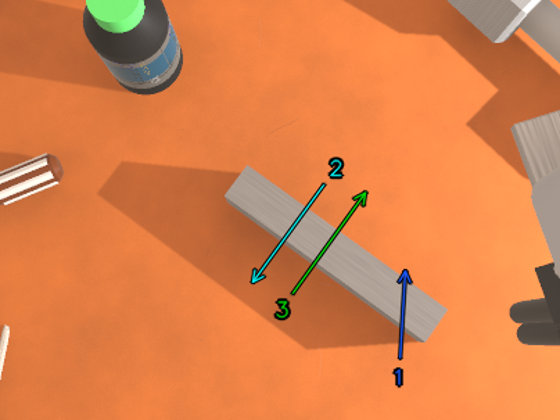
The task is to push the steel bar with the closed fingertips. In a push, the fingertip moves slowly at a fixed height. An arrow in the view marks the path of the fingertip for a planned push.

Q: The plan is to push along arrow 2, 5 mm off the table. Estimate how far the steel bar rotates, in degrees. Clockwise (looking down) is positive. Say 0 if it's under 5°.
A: -43
